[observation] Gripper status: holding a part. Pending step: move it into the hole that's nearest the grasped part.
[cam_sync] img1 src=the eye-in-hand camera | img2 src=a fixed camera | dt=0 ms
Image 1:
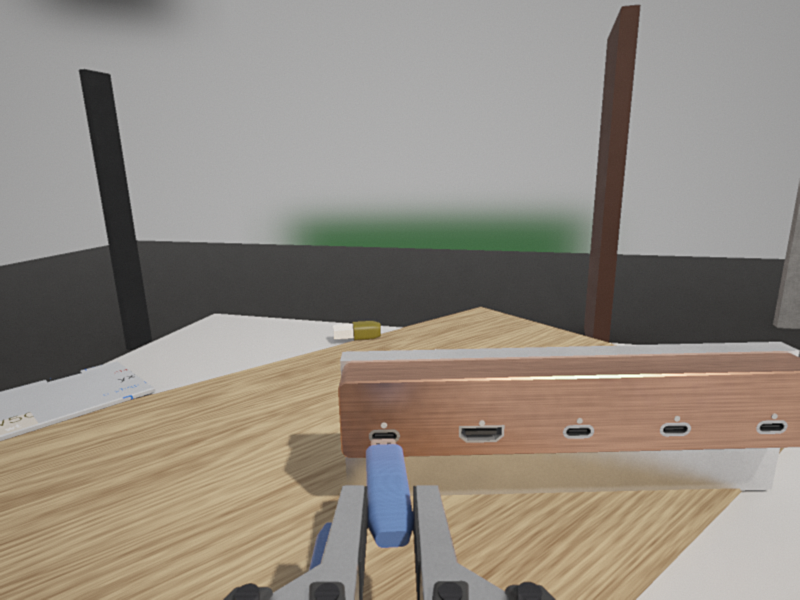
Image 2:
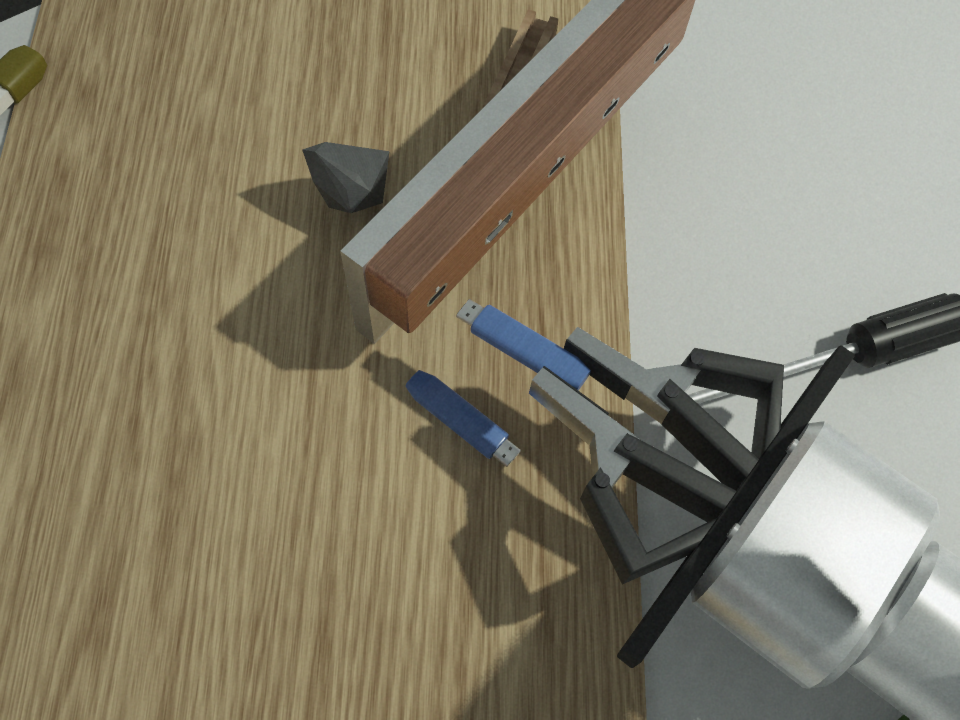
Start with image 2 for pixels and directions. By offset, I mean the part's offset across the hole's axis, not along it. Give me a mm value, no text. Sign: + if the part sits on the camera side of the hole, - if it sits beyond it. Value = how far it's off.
4.1
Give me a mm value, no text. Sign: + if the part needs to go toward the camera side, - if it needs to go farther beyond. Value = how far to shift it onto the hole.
-4.1
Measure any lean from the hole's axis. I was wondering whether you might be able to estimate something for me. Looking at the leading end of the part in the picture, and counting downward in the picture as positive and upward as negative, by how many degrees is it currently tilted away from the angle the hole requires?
+5°
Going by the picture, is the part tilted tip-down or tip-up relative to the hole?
tip-down
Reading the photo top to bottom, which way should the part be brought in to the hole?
Toward the bottom
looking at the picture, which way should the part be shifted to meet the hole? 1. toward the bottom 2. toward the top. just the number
1
